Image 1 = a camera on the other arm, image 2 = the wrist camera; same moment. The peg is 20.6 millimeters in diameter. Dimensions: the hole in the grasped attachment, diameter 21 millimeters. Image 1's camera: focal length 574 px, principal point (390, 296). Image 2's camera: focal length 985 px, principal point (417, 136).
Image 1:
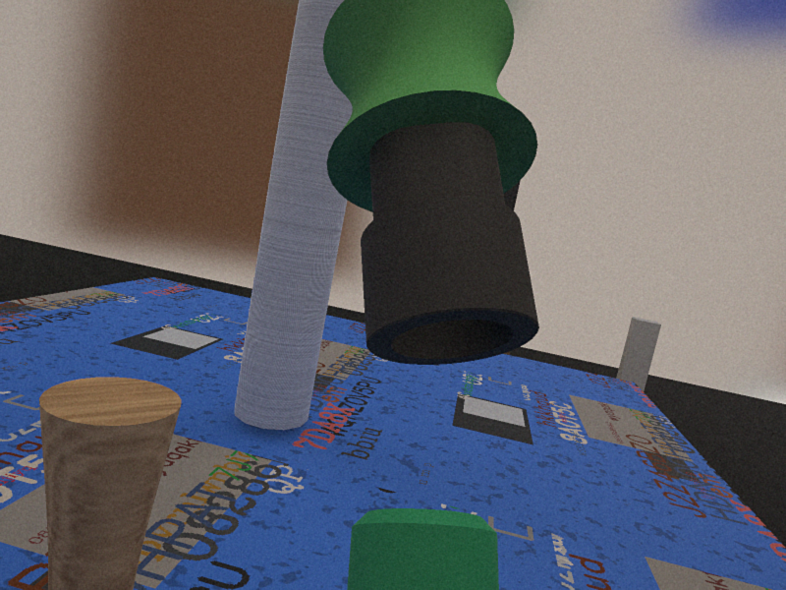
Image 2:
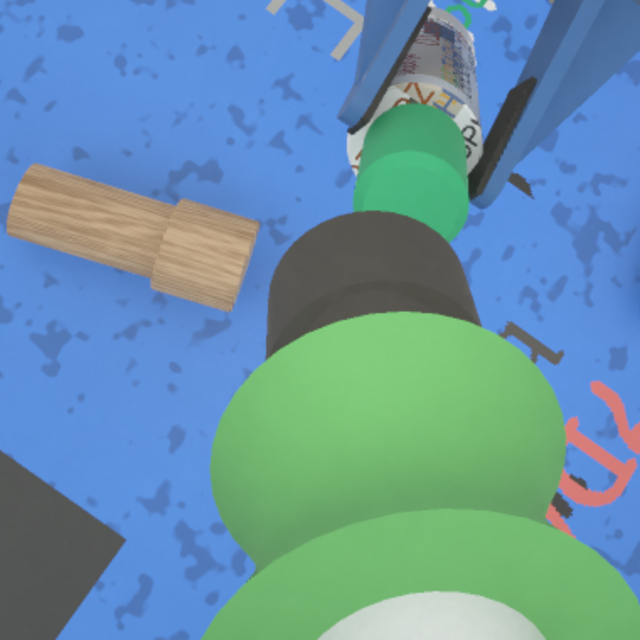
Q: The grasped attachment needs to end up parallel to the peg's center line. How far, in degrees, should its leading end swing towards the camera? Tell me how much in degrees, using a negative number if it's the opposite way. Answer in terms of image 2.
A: +1.0
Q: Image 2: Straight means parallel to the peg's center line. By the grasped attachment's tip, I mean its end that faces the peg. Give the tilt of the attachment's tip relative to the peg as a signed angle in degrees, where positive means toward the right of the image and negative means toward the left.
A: -8.1°
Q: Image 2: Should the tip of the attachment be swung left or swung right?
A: It should be swung right.
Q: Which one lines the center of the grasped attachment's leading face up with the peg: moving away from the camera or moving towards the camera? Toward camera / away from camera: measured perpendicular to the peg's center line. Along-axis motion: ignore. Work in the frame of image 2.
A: towards
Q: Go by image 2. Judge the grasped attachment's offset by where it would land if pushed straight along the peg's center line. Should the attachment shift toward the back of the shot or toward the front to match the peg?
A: Toward the front
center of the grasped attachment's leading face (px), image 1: (452, 341)
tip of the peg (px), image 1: (424, 516)
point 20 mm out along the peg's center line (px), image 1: (427, 383)
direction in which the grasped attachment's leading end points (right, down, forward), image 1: [0.07, 0.92, -0.38]
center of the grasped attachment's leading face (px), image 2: (368, 299)
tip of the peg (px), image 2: (410, 209)
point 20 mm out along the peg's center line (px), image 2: (406, 266)
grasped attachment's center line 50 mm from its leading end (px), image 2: (404, 557)
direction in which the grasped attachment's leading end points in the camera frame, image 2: [-0.12, -0.37, 0.92]
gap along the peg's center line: 28.8 mm
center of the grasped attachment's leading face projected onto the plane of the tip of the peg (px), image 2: (380, 211)
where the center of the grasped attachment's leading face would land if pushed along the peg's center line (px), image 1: (451, 520)
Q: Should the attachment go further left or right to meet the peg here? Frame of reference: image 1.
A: left
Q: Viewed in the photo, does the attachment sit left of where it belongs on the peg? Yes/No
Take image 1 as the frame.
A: No
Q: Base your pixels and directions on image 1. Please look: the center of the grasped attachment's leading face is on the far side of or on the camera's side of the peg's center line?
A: far side
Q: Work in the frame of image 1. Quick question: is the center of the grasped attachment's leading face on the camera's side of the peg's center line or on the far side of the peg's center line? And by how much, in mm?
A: far side, 3.5 mm
